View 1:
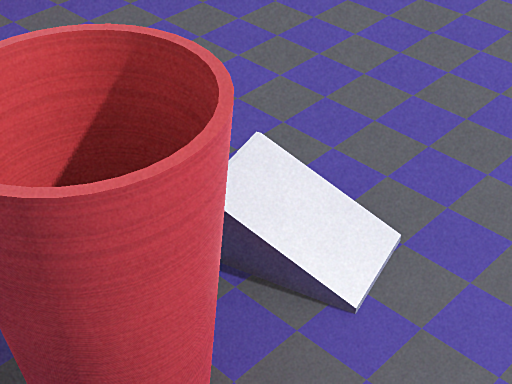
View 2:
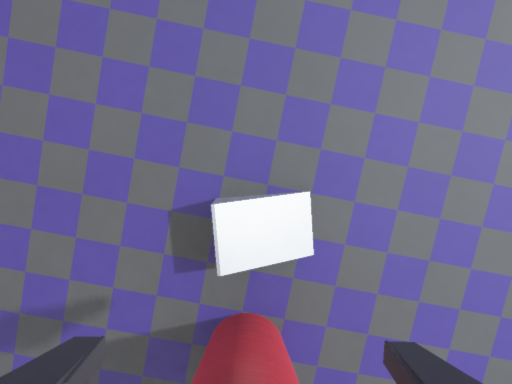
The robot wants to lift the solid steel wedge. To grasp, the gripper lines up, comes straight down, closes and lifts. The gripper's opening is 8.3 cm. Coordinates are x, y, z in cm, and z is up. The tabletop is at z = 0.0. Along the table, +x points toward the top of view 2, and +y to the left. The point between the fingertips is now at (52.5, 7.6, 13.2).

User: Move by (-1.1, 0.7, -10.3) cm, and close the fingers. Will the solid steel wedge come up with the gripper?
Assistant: No

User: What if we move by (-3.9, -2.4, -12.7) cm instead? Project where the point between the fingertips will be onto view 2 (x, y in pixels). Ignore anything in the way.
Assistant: (283, 298)

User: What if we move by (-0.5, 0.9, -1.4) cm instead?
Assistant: (219, 340)

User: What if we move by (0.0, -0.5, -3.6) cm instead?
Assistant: (260, 299)

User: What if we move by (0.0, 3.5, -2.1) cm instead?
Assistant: (149, 317)

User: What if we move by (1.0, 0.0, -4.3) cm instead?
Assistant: (247, 270)

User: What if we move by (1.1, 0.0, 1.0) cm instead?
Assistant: (245, 331)

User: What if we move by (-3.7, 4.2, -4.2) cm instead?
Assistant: (149, 376)
